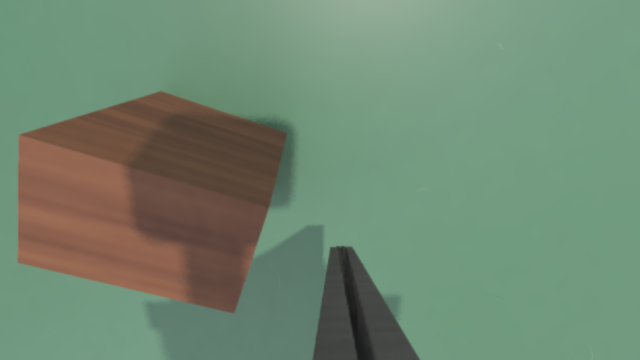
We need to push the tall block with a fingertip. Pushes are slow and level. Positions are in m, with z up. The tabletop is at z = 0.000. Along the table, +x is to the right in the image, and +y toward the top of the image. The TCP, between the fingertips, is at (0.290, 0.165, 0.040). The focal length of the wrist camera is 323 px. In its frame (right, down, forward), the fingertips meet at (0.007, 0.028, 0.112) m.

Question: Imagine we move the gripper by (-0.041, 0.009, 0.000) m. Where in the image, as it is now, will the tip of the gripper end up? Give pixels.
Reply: (218, 242)

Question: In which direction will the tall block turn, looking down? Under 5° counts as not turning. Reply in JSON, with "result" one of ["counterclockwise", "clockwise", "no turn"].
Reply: {"result": "clockwise"}
